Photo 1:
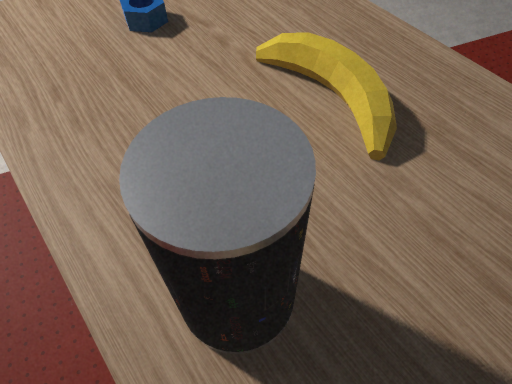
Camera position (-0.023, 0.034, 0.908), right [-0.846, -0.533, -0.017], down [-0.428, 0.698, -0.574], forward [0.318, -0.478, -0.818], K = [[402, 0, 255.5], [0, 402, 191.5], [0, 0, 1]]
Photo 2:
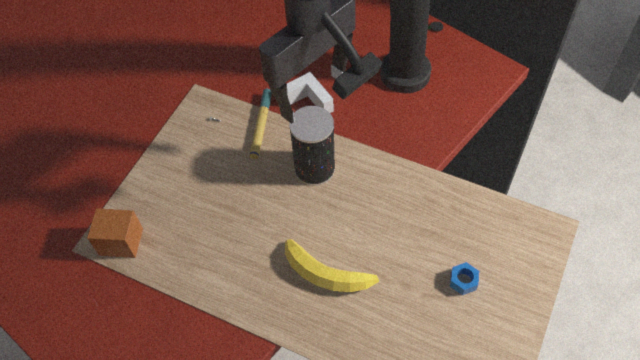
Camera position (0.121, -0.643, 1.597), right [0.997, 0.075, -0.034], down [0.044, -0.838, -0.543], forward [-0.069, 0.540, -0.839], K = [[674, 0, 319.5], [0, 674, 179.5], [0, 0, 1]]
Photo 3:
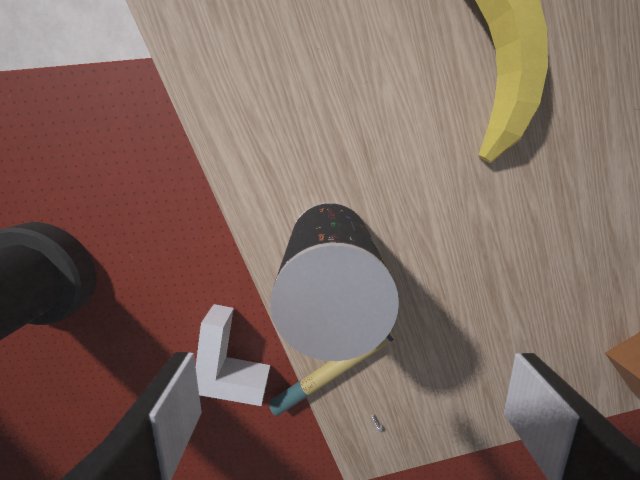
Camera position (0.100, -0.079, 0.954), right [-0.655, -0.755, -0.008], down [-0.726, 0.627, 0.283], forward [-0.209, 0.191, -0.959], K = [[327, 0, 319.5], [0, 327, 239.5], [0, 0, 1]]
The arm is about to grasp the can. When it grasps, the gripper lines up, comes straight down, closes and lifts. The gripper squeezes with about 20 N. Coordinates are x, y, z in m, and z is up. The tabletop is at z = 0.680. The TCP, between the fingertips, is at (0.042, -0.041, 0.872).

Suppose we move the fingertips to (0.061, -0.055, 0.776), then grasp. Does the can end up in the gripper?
No

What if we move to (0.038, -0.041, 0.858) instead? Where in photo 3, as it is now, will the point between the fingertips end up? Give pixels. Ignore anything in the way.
(357, 362)

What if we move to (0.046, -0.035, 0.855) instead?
(327, 352)
